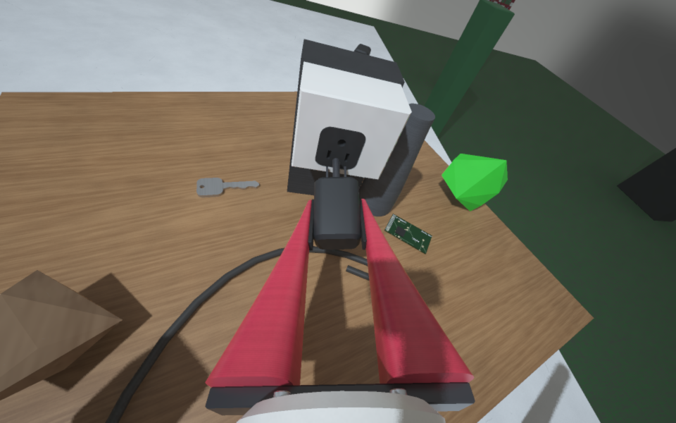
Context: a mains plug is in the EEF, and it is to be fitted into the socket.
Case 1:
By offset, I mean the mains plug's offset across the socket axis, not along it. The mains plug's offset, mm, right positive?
-2.9 mm
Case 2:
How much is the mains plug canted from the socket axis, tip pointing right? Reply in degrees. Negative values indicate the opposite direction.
1
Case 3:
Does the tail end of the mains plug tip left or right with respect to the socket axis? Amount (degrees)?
left, 1 degree
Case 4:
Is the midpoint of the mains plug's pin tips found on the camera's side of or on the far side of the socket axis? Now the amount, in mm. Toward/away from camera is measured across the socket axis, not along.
far side, 10.3 mm
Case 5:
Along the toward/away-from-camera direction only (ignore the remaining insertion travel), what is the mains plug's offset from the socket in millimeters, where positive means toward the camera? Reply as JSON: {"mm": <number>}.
{"mm": -10.3}
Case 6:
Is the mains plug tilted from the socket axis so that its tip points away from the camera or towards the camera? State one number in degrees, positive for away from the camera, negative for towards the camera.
-16
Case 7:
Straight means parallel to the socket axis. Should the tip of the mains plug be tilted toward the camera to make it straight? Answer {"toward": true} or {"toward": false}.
{"toward": false}
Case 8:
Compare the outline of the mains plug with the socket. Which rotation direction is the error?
Counterclockwise
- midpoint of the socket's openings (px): (339, 150)
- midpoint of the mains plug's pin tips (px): (336, 164)
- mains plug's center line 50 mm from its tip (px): (337, 232)
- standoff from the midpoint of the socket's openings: 2.4 mm
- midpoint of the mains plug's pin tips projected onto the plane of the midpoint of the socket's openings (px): (336, 162)
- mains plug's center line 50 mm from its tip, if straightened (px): (338, 222)
